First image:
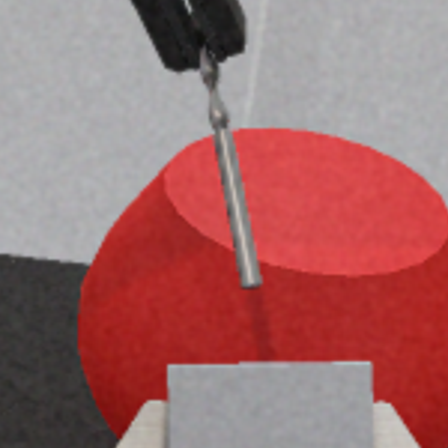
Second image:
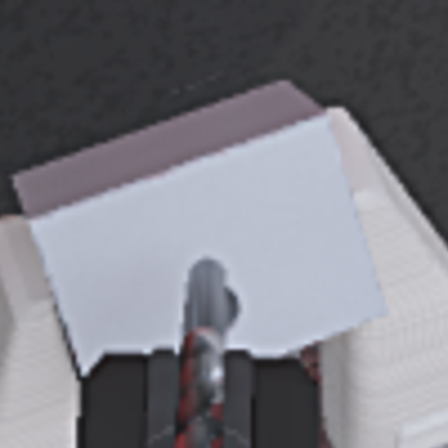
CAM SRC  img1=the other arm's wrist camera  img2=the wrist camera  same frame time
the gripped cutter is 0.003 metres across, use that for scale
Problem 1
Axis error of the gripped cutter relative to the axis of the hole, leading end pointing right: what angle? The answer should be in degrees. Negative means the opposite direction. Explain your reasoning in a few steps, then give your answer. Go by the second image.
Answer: Leading end at [207, 276]
30 mm back along its center line: [201, 378]
If it were straight, that would be at [298, 415]
The difference has a component of 95.5 px left
At about 16.26 px/mm, that's 95.5 / 16.26 = 5.9 mm
Its rear end leans asin(5.9 / 30) = 11° that way, so its leading end points right
So: 11

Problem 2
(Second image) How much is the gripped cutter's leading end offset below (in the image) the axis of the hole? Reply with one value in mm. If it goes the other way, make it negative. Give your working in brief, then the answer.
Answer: Leading end at [207, 276], hole at [214, 309]
Gap along the axis ≈ 10.8 mm
Pushed straight in, it lands at [182, 239]
Its miss has a component of 72.0 px up in the image
Scale that way ≈ 11.71 px/mm
Offset = 72.0 / 11.71 = 6.1 mm
So: -6.1

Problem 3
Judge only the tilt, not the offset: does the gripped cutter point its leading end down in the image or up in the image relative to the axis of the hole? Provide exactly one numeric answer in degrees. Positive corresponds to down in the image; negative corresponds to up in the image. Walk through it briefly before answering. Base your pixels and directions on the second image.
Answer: Leading end at [207, 276]
30 mm back along its center line: [201, 378]
If it were straight, that would be at [298, 415]
The difference has a component of 39.4 px up in the image
At about 15.78 px/mm, that's 39.4 / 15.78 = 2.5 mm
Its rear end leans asin(2.5 / 30) = 5° that way, so its leading end points down in the image
So: 5
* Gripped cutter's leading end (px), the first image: [252, 287]
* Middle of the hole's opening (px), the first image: [260, 364]
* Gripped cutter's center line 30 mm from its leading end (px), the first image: [214, 92]
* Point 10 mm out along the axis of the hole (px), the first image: [259, 288]
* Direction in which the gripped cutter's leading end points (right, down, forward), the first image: [0.17, 0.96, -0.24]
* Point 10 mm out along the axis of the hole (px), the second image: [239, 348]
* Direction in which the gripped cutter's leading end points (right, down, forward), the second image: [0.00, -0.10, 0.99]
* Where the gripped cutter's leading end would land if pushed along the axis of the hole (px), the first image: [253, 365]
